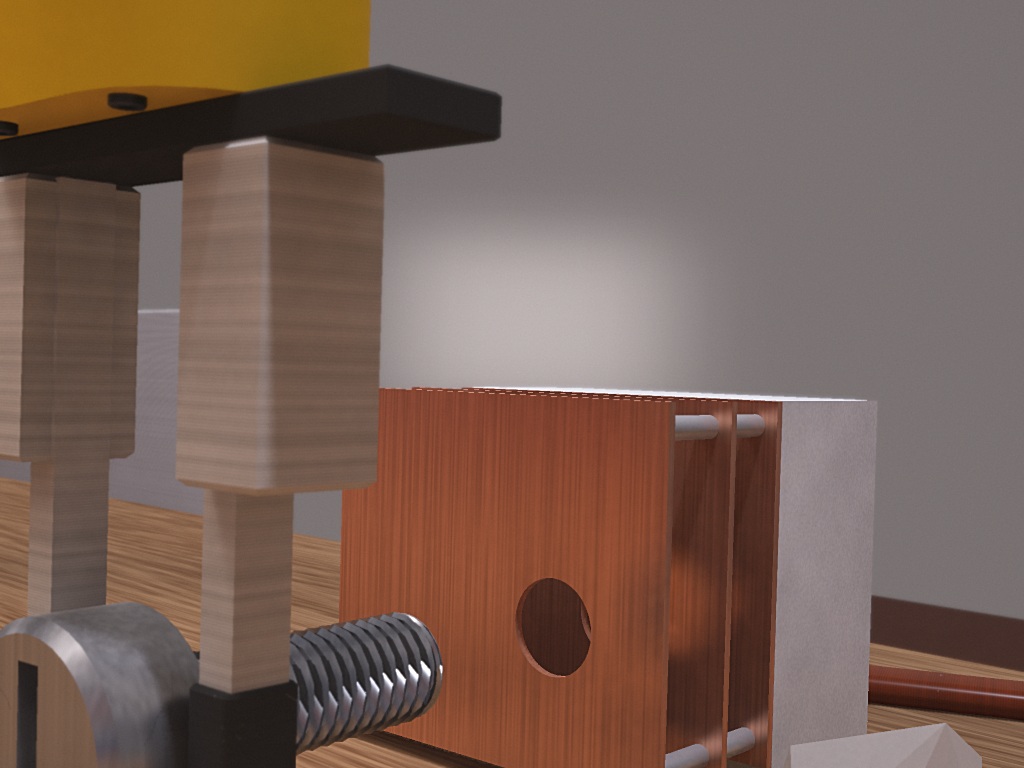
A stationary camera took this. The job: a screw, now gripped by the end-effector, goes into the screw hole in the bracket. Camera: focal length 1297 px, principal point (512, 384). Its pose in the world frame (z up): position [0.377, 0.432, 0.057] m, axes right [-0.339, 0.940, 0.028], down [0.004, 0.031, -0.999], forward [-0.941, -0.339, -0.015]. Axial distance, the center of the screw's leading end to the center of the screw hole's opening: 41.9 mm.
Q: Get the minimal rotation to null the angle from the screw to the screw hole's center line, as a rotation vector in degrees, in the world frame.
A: [0, 0, -3]
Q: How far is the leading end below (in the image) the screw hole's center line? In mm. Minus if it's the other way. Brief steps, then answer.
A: Leading end at (405, 665), screw hole at (552, 627)
Gap along the axis ≈ 41.9 mm
Pushed straight in, it lands at (552, 633)
Its miss has a component of 6.3 px toward the bottom of the picture
Scale that way ≈ 4.92 px/mm
Offset = 6.3 / 4.92 = 1.3 mm
So: 1.3
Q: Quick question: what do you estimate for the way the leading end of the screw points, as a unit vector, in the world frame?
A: [-0.95, 0.32, 0.00]
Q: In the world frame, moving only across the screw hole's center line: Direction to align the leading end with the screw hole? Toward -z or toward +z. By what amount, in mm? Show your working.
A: Move toward the bottom of the picture ≈ -1.3 mm, along [0.11, 0.28, -0.95]
Move away from the viewer ≈ -0.2 mm, along [-0.35, -0.88, -0.31]
z: -1.3 × -0.95 + -0.2 × -0.31 = 1.3 mm
So: +z, 1.3 mm
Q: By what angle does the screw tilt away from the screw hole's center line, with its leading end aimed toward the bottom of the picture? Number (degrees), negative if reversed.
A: -1
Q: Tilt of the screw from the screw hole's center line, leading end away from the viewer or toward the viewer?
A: Away
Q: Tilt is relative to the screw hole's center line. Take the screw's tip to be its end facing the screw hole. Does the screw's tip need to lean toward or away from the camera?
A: It needs to lean toward the camera.
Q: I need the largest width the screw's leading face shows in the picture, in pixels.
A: 100 px
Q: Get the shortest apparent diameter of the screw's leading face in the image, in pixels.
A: 70 px
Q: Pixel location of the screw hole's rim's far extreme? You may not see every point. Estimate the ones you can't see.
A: (516, 635)
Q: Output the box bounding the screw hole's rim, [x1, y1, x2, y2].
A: [515, 577, 590, 677]
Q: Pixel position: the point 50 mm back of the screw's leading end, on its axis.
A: (180, 719)
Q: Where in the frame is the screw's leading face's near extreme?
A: (441, 657)
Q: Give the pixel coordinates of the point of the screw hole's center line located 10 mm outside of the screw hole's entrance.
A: (520, 634)
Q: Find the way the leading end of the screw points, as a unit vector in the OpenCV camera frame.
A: [0.63, 0.00, 0.78]
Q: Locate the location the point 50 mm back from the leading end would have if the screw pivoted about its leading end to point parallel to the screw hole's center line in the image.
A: (170, 715)
